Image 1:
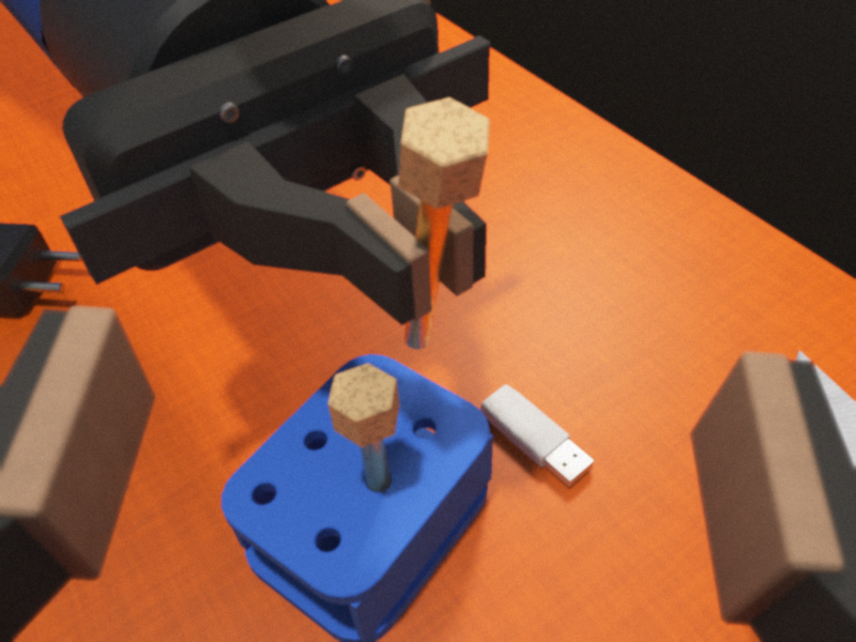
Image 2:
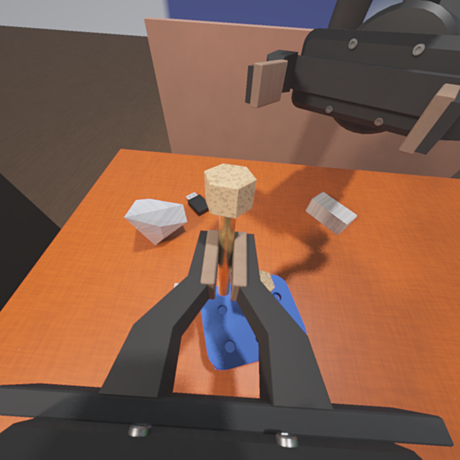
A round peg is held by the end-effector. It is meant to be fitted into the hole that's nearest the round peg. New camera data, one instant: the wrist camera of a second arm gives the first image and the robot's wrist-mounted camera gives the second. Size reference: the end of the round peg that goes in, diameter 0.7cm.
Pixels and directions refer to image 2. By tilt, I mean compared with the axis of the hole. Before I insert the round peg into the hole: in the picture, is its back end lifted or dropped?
Lifted
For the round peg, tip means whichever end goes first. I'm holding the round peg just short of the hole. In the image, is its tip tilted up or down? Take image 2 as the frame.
Down
